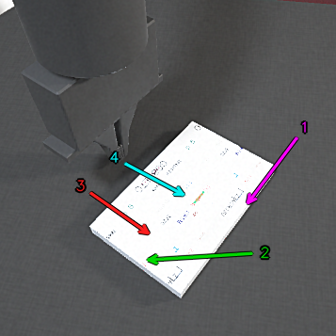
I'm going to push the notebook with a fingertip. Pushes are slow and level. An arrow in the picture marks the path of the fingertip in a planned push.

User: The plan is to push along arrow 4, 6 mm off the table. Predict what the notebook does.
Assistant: It slides along with almost no turn.
